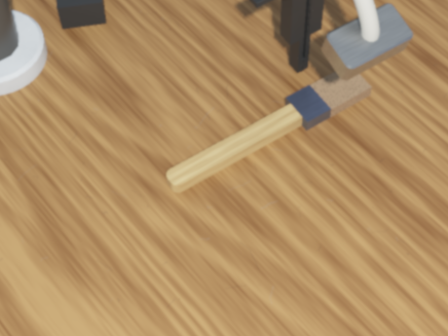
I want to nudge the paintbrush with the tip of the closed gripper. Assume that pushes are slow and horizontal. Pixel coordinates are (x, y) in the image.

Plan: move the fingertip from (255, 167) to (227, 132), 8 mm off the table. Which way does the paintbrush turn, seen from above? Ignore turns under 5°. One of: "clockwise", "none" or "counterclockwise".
clockwise
